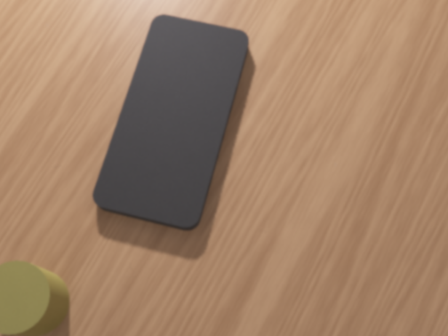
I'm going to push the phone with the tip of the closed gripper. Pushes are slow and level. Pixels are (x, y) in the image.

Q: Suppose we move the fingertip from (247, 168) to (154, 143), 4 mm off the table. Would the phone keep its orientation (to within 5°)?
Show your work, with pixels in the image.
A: In the image, it goes mostly left.
The center of mass is at (174, 117).
The push's line passes below the center of mass.
Pushing left, below the center of mass, turns it clockwise.
Answer: No.
